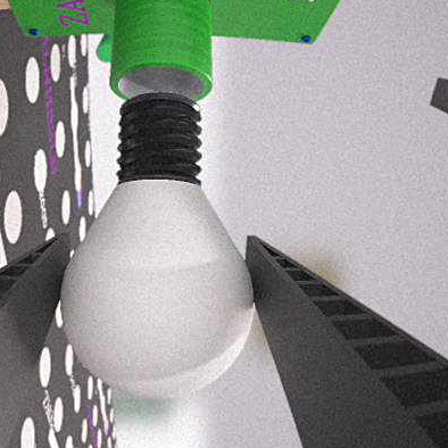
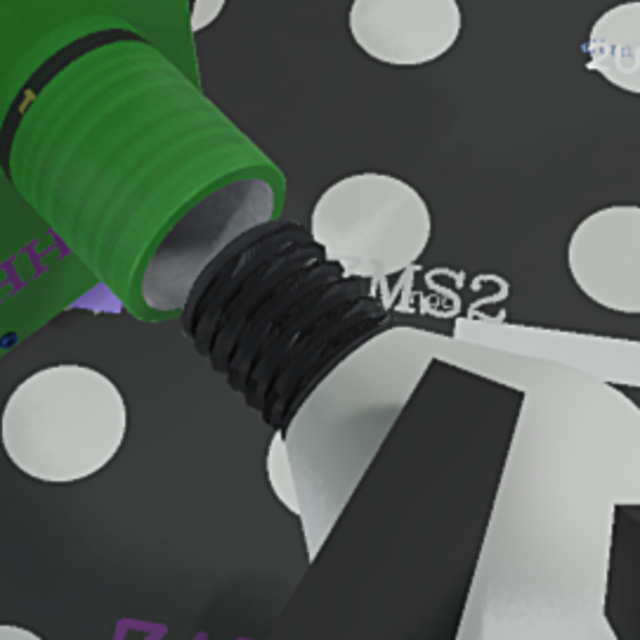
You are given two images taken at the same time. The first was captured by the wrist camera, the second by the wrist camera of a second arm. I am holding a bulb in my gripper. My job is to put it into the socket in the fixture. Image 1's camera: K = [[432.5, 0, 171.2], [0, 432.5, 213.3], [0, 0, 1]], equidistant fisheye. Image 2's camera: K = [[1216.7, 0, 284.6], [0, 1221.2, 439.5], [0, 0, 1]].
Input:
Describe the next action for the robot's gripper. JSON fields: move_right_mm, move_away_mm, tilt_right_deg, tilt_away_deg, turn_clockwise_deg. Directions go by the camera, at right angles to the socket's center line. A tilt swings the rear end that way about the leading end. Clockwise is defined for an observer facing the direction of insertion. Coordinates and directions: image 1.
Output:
{"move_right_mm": 0.0, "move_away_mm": 0.0, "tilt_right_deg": 0, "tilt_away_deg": 0, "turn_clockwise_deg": 0}
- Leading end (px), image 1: [160, 108]
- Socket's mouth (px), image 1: [160, 87]
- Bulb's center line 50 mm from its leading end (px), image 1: [157, 272]
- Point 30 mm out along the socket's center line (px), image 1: [159, 178]
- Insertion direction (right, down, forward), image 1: [0.01, -0.99, 0.17]
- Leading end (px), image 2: [239, 277]
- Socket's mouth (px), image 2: [209, 246]
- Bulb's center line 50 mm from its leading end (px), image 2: [459, 504]
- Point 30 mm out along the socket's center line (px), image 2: [334, 374]
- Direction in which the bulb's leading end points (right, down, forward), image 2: [-0.65, -0.70, 0.29]
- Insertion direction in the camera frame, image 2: [-0.65, -0.70, 0.29]
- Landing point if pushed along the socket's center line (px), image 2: [209, 246]
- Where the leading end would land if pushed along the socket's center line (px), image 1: [160, 87]
